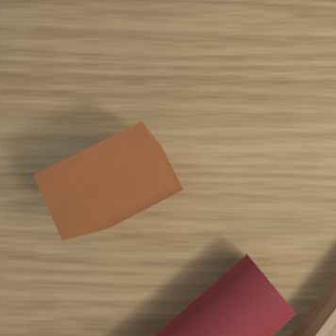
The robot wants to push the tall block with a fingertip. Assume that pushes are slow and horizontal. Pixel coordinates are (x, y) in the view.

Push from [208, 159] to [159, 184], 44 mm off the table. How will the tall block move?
It slides, and turns clockwise by about 15° (seen from above).
